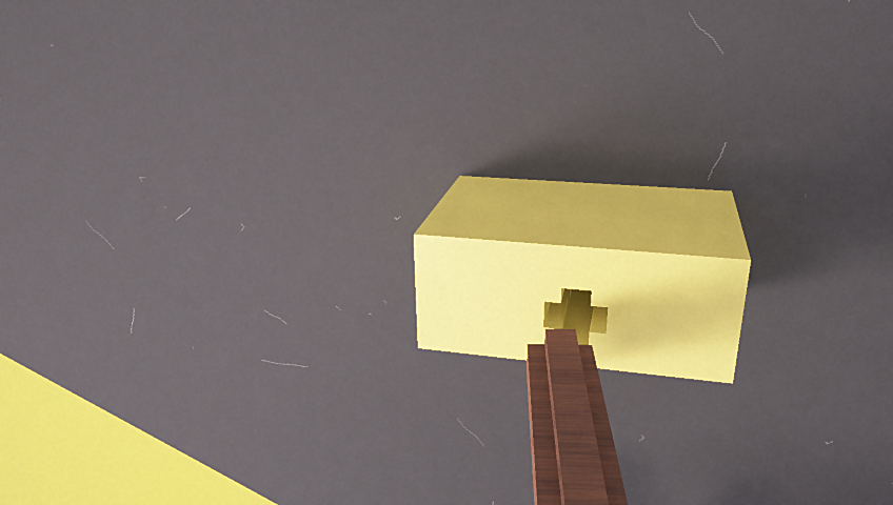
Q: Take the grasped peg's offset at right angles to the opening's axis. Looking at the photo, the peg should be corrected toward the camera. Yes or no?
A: Yes
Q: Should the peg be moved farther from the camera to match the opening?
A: No
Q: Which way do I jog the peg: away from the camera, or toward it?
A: toward
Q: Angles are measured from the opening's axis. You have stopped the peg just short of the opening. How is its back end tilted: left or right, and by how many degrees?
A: Right, 10°
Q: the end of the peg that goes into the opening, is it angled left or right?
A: left
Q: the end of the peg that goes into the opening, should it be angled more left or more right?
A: right
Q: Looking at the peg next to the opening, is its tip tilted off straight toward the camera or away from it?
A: Its tip is tilted off away from the camera.
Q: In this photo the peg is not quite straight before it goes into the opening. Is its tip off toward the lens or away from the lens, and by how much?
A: Away from the lens, 2°
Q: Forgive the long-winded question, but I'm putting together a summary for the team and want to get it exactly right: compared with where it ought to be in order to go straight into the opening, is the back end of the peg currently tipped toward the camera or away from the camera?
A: Toward
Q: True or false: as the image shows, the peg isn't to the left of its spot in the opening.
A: False
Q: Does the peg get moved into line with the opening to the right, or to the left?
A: right
